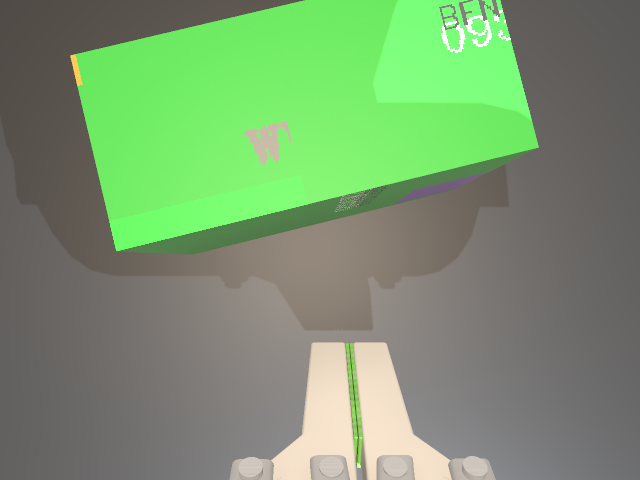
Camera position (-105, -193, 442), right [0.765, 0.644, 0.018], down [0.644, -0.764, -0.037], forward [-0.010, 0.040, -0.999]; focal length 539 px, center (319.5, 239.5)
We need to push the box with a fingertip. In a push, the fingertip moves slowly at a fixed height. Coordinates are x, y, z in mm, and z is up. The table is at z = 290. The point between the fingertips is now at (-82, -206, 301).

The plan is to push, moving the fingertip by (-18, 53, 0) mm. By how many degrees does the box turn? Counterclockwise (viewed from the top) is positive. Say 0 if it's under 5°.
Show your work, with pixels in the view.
The push goes from (348, 356) to (424, 158).
In the view, it goes mostly up.
The center of mass is at (306, 139). Projected to the push's height, it's at (307, 155).
The push's line passes right of the center of mass.
Pushing up, right of the center of mass, turns it counterclockwise.
Answer: 21

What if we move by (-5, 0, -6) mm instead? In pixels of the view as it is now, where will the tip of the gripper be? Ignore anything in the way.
(332, 340)
